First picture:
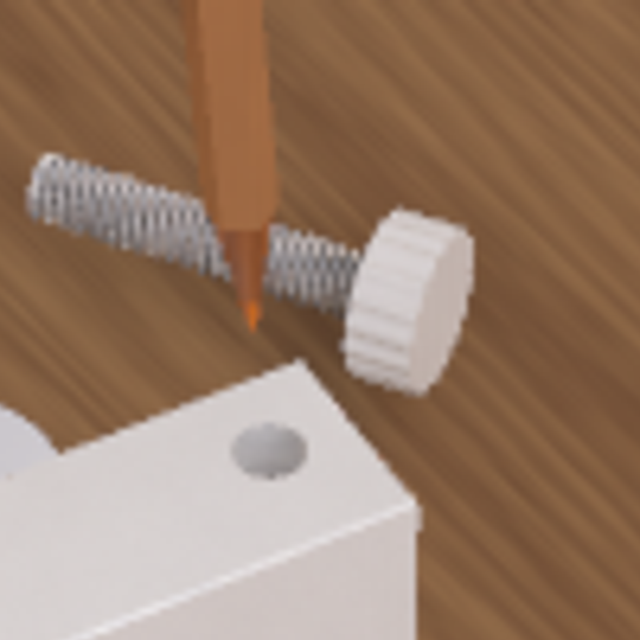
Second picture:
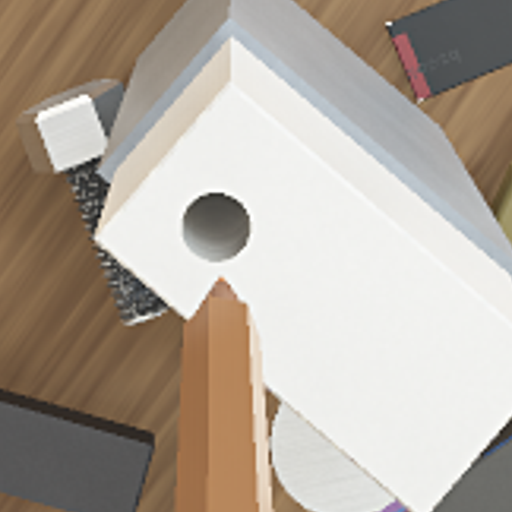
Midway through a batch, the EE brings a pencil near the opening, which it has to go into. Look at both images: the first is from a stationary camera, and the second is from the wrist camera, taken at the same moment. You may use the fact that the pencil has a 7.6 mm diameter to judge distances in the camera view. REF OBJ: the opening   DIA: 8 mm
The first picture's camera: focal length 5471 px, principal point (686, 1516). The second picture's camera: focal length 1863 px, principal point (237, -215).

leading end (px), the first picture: (253, 326)
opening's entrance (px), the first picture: (269, 451)
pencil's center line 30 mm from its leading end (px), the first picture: (229, 91)
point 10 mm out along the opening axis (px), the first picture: (269, 379)
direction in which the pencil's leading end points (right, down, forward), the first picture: [0.01, 0.57, 0.82]
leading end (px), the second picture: (221, 279)
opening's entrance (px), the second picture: (216, 227)
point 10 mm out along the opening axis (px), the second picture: (215, 248)
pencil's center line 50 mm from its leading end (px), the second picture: (224, 488)
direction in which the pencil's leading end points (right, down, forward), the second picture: [-0.01, -0.06, 1.00]
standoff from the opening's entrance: 17.4 mm
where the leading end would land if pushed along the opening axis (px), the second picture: (222, 239)
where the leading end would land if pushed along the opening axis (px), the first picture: (254, 452)
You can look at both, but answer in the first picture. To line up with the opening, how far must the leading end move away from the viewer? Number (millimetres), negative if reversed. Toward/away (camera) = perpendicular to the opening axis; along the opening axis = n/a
0.2
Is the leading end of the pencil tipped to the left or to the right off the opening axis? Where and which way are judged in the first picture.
right
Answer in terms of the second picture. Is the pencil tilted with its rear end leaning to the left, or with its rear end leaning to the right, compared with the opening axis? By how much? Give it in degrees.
right, 1 degree
